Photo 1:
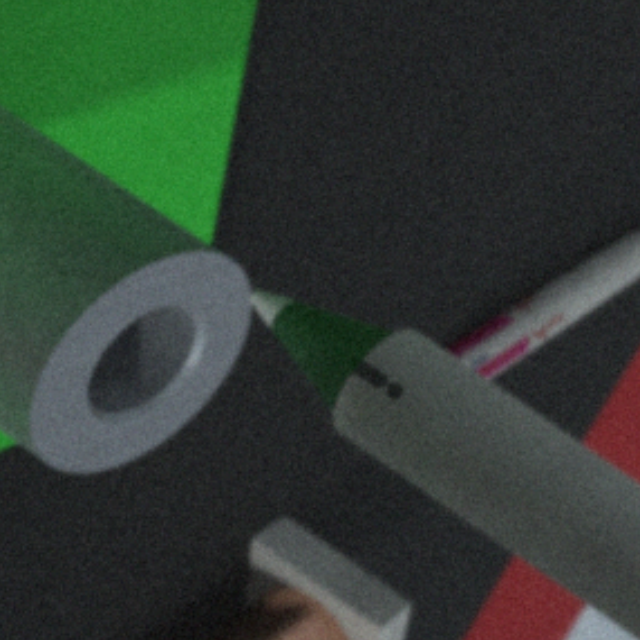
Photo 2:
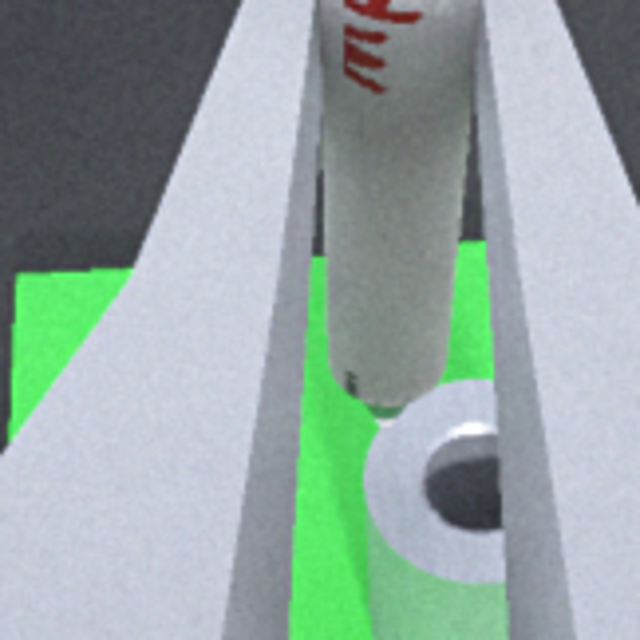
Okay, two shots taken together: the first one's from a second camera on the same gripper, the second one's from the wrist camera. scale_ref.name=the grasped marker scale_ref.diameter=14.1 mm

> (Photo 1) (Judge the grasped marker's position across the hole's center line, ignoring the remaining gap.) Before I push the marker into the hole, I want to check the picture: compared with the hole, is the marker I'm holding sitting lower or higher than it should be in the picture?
higher

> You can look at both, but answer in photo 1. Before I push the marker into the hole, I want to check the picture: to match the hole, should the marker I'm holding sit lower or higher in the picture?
lower
